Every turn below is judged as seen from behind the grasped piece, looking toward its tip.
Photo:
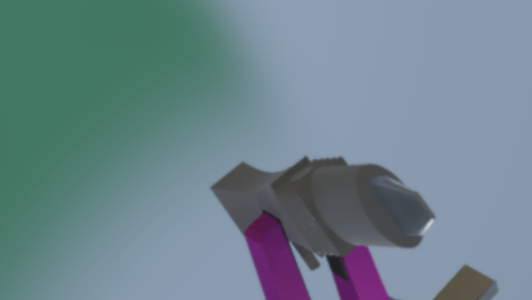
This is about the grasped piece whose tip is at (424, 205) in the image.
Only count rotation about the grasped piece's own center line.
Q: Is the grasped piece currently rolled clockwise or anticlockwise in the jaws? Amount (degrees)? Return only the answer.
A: anticlockwise, 4°
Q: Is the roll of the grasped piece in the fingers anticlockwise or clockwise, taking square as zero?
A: anticlockwise
